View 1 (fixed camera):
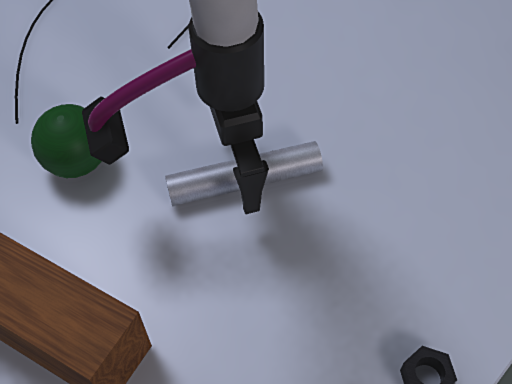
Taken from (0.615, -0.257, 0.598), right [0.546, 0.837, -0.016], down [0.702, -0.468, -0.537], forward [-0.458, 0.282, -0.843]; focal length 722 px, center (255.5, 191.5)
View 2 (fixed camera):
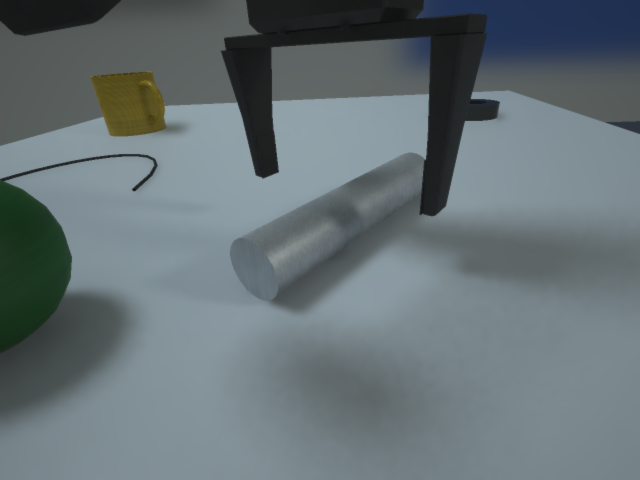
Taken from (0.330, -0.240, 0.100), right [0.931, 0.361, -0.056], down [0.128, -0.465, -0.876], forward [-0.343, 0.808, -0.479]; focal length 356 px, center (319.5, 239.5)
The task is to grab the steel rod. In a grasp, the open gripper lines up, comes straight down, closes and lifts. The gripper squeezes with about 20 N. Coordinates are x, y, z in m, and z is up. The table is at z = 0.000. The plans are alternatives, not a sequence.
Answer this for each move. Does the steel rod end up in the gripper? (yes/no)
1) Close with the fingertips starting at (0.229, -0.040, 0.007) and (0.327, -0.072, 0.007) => yes
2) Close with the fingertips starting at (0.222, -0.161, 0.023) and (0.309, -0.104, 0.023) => no
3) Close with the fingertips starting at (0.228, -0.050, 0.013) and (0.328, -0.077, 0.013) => yes
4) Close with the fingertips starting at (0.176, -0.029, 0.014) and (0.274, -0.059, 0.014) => no
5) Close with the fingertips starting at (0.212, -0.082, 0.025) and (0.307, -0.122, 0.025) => no
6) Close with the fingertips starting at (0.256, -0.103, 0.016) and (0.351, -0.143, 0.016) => no
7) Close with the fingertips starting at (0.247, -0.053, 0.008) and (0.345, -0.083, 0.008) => yes
